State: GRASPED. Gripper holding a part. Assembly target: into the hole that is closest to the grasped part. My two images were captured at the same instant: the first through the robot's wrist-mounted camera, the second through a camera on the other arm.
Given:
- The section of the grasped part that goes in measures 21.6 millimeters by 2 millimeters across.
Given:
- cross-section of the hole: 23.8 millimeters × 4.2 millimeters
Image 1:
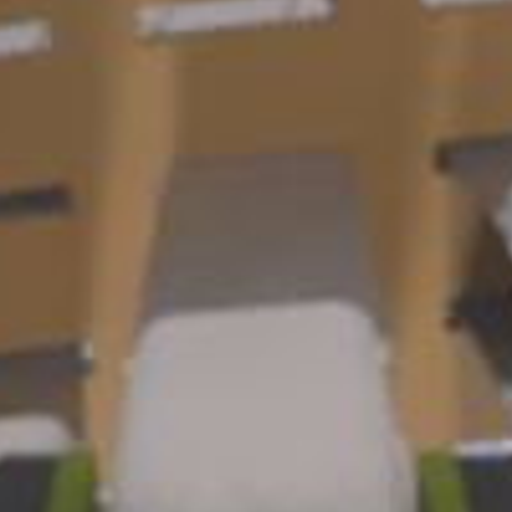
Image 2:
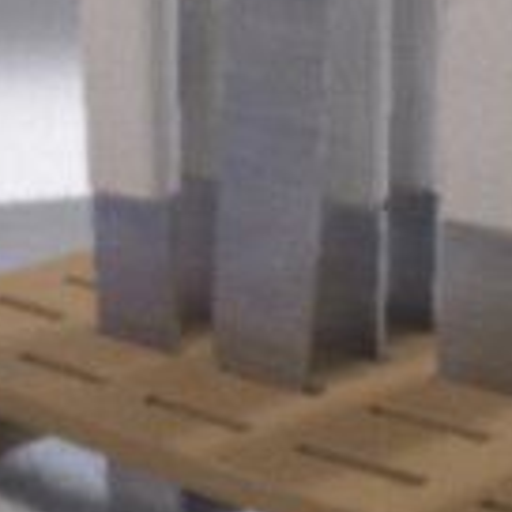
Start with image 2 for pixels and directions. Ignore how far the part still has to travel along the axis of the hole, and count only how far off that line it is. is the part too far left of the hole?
yes
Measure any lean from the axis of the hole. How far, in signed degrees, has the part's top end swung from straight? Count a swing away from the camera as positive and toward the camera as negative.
-3°
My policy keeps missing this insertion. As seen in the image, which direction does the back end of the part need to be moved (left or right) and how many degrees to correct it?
Left, 4 degrees
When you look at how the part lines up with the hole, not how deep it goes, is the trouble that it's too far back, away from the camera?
No
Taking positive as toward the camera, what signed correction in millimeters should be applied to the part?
-2.1 mm
